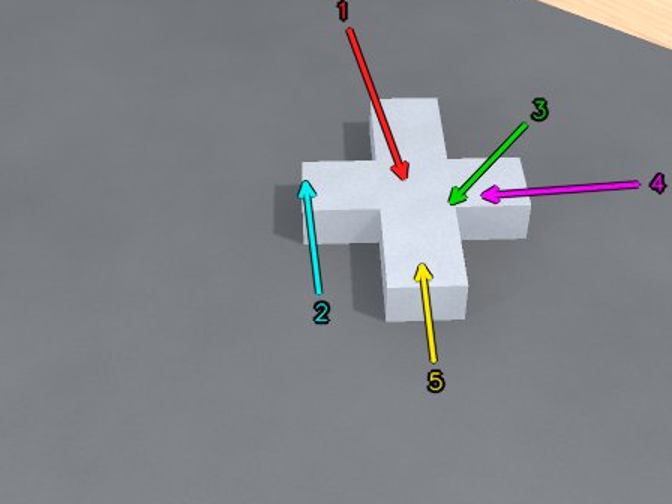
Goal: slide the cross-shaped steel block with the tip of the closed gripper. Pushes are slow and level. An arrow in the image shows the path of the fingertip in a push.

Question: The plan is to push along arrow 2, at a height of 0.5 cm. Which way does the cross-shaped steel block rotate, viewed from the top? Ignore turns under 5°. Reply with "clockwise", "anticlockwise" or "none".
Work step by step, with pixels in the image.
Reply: The push goes from (318, 292) to (305, 183).
In the image, it goes mostly up.
The center of mass is at (413, 200).
The push's line passes left of the center of mass.
Pushing up, left of the center of mass, turns it clockwise.
Answer: clockwise
